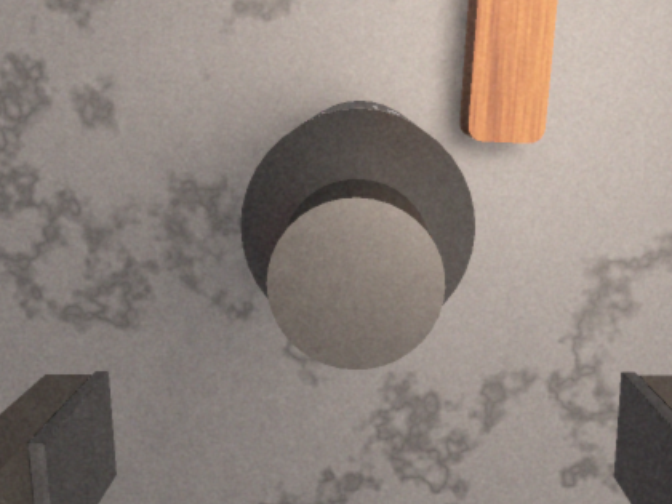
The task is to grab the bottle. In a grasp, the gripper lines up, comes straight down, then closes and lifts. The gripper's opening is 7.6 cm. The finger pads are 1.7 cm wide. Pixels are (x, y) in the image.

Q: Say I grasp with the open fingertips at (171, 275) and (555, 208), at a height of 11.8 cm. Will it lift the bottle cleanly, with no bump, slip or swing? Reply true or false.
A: true
